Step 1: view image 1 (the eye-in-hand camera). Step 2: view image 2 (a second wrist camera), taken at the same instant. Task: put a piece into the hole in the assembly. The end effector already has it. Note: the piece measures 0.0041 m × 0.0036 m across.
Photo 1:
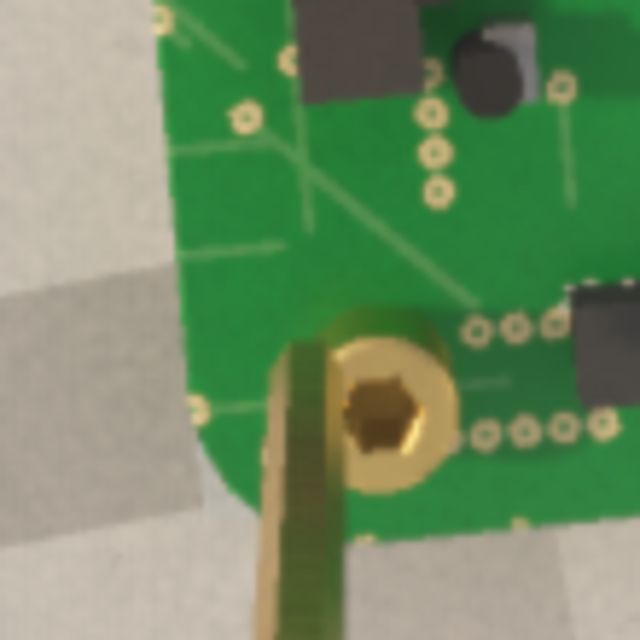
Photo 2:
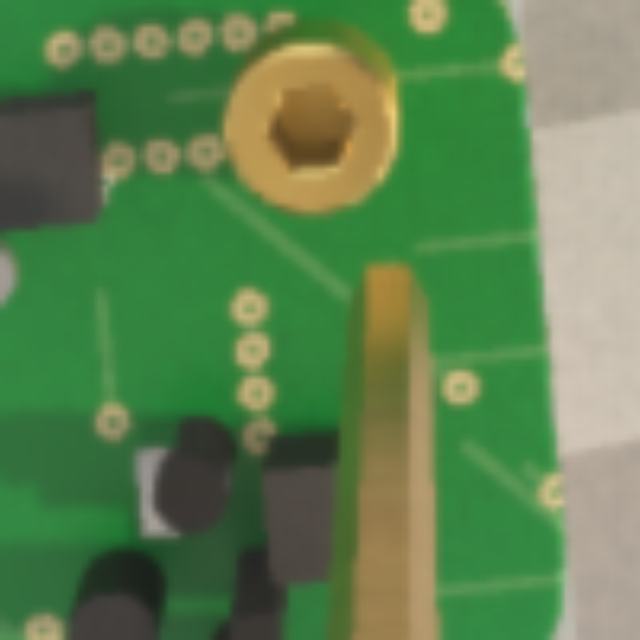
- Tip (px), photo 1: (307, 371)
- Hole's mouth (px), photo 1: (380, 417)
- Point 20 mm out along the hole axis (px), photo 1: (389, 576)
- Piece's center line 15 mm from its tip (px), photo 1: (304, 490)
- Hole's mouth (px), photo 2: (311, 131)
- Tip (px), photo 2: (388, 300)
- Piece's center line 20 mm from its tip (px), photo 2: (385, 466)
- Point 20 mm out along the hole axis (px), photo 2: (293, 259)
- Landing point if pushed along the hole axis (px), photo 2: (390, 243)
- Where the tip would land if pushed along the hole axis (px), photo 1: (308, 316)

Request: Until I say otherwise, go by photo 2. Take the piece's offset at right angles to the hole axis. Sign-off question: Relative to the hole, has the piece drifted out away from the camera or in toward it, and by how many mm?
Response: Out away from the camera, 6 mm

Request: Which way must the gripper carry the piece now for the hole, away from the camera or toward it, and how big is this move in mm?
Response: Toward the camera, 6 mm.
